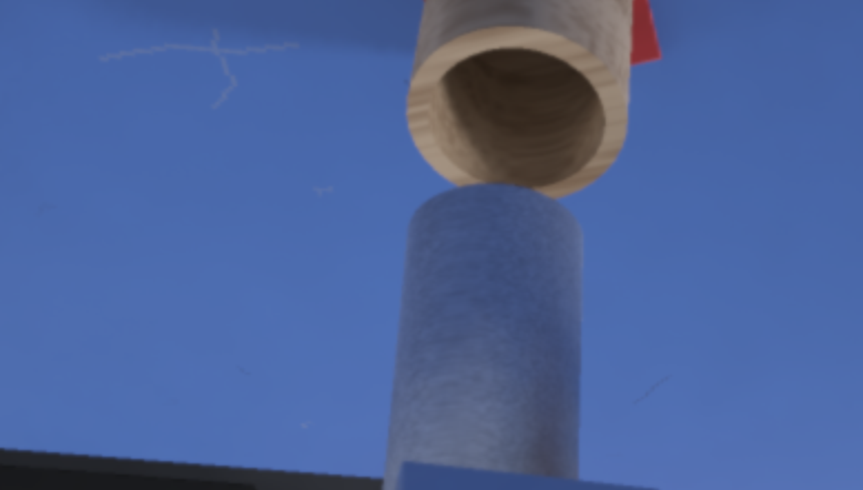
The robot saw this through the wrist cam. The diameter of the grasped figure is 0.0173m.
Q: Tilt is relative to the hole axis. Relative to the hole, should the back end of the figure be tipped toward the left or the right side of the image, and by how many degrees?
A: Toward the left side, 3 degrees
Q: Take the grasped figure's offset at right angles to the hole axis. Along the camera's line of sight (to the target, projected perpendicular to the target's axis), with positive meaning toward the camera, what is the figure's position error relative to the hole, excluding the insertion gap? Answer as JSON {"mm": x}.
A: {"mm": -3}
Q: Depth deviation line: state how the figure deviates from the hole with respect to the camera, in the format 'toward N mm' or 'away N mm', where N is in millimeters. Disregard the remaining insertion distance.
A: away 3 mm
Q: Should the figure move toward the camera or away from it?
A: toward
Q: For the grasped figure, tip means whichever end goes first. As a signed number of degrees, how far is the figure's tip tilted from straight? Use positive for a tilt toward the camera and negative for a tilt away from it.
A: +5°
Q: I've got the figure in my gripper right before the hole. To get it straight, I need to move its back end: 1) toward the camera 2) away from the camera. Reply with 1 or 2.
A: 1
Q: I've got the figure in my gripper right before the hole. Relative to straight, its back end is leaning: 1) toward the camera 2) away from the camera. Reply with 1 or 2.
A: 2
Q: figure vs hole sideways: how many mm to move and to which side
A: 1 mm, right
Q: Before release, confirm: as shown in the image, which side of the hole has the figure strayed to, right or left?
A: Left
